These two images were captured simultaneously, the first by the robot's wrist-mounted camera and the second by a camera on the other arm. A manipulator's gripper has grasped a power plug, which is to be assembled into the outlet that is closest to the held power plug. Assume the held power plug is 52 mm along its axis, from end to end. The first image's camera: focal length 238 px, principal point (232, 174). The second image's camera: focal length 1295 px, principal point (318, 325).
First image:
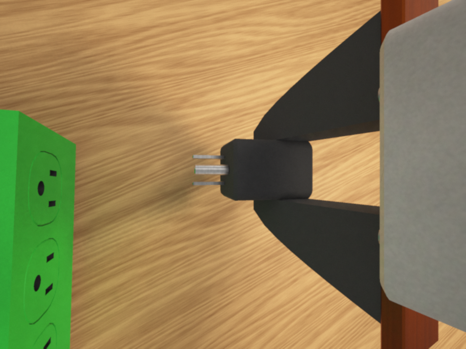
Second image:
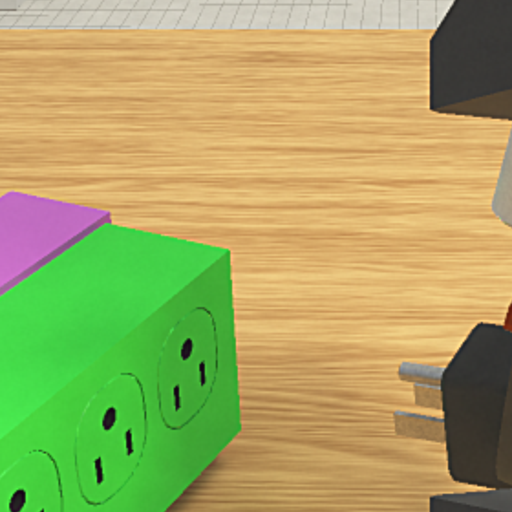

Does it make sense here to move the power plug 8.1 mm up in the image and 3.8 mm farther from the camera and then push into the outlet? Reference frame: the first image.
No. That move goes the wrong way. Swing the power plug's rear end 5° farther from the camera, pivoting on its leading end. Turn it 3° clockwise, as seen from its rear end. Move the power plug 8.1 mm down in the image and 3.8 mm farther from the camera. Then push it straight in.
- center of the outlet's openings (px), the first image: (47, 188)
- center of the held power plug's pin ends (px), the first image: (192, 170)
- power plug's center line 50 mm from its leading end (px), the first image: (291, 170)
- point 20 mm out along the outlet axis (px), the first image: (103, 188)
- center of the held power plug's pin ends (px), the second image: (403, 390)
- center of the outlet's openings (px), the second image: (188, 368)
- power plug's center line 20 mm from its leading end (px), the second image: (480, 403)
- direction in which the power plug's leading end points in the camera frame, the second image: [-0.89, -0.13, 0.44]
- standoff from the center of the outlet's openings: 57.2 mm
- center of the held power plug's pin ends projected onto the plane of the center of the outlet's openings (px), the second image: (203, 340)
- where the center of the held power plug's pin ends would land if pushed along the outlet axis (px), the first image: (43, 167)
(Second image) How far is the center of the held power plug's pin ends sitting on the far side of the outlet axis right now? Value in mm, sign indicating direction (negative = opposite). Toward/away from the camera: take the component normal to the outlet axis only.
4.0
